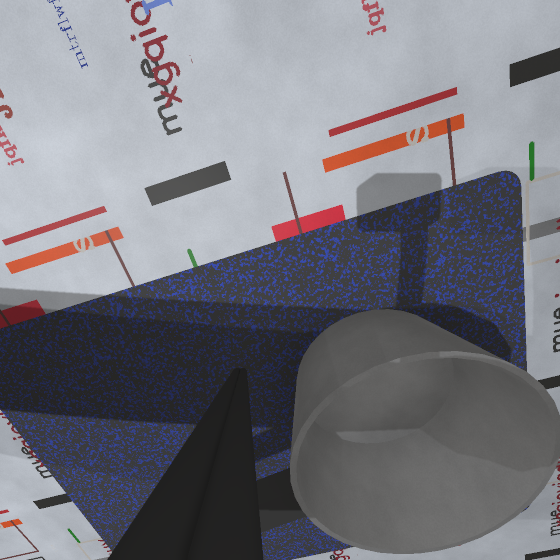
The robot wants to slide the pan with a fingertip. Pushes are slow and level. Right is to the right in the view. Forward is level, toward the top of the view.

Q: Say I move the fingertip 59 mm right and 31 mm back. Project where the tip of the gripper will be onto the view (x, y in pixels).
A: (340, 414)

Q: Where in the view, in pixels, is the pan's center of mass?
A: (378, 412)

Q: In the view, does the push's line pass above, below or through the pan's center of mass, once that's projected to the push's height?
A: Through it

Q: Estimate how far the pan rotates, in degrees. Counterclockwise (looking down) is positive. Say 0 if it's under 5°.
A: 0
